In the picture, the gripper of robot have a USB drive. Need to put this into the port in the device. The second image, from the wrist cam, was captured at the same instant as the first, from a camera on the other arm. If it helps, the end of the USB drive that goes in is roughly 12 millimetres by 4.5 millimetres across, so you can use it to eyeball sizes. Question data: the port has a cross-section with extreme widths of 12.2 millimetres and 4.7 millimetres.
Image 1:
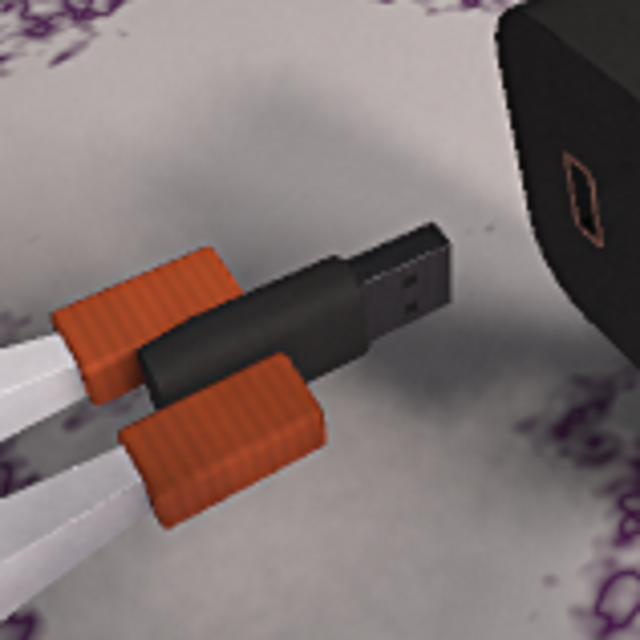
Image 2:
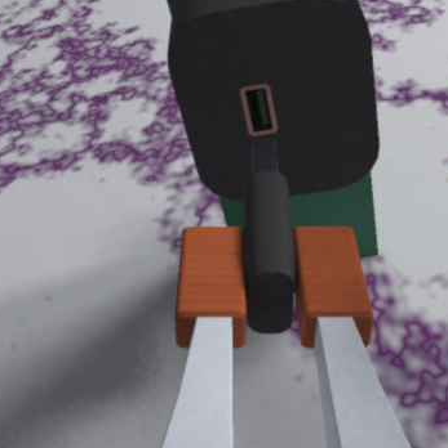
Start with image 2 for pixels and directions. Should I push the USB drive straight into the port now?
No. Tilt the USB drive's rear end 6° away from the camera, pivoting on its tip. Roll it 10° counterclockwise, as seen from its rear end. Move the USB drive 3 mm away from the camera. Then slide it straight in.
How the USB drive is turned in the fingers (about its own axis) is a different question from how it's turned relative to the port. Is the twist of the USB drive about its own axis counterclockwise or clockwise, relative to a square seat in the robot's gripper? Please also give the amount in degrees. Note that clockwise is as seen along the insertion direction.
0°
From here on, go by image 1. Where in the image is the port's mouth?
[584, 200]
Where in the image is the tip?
[443, 262]
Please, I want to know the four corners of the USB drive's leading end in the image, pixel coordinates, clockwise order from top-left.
[433, 219], [452, 243], [452, 303], [434, 279]
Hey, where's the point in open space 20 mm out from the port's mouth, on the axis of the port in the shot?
[454, 274]
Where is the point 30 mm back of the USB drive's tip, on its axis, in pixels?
[203, 373]
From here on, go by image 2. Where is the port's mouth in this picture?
[259, 110]
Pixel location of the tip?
[263, 162]
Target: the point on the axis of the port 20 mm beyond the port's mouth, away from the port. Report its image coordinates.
[264, 170]
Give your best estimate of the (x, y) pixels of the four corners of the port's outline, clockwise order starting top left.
[244, 90], [265, 87], [273, 129], [253, 132]
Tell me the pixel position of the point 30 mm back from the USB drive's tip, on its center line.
[269, 277]
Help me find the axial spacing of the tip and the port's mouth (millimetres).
21 mm
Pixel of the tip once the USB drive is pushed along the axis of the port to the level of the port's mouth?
[257, 100]
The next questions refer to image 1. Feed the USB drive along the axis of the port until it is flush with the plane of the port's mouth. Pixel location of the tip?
[581, 184]
